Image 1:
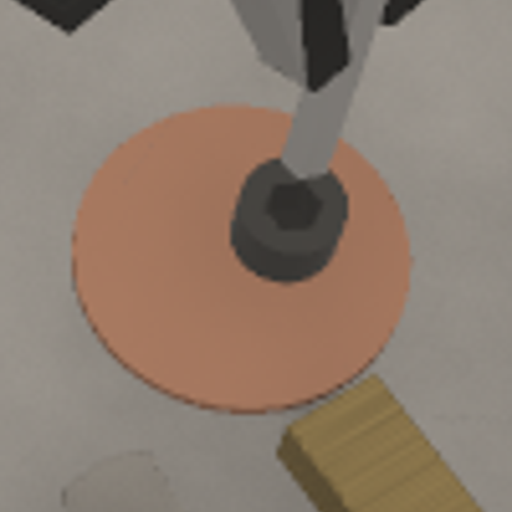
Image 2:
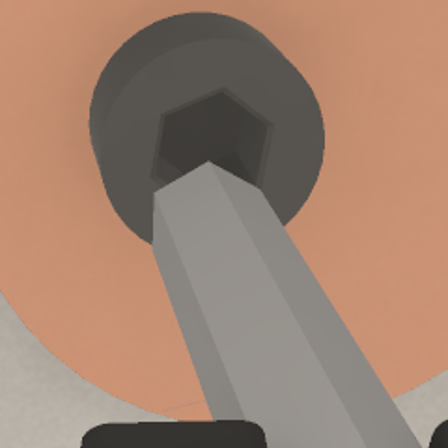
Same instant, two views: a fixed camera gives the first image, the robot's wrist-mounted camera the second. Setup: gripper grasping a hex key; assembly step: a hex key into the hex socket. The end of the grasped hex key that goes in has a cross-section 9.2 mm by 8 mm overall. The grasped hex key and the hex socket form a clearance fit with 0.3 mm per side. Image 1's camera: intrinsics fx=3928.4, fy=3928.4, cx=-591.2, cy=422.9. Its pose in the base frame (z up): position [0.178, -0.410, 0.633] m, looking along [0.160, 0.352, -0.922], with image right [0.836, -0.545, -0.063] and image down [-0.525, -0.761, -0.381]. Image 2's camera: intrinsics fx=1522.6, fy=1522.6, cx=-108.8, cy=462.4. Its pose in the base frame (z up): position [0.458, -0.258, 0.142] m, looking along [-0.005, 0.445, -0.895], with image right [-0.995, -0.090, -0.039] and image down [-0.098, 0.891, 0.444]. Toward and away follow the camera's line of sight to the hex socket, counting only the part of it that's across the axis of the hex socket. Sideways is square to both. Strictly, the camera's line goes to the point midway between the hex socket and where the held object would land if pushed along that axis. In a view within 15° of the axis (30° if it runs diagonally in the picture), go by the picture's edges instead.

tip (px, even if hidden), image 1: [306, 157]
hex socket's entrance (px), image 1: [293, 204]
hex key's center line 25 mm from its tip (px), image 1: [328, 89]
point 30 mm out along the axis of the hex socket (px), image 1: [319, 126]
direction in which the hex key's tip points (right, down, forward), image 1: [0.06, 0.38, 0.92]
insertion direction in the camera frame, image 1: [0.06, 0.38, 0.92]
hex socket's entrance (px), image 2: [211, 151]
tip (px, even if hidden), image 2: [204, 218]
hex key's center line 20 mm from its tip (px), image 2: [248, 309]
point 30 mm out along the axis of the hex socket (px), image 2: [279, 270]
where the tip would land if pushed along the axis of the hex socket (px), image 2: [183, 173]
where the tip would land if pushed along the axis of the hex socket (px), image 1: [295, 189]
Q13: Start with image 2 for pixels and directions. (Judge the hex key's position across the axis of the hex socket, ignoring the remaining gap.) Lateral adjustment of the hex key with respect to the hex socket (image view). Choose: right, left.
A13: Right
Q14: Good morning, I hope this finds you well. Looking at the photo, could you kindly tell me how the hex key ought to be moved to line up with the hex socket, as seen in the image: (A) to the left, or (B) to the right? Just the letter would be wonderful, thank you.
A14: B
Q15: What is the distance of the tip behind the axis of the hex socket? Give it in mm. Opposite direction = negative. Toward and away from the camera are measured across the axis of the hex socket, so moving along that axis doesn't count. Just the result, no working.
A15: +0.5
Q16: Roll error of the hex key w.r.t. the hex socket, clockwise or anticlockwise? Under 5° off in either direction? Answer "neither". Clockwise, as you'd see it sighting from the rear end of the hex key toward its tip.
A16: anticlockwise
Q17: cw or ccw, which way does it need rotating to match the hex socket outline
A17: cw
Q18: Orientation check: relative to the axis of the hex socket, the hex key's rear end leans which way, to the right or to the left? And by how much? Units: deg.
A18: 0.0°
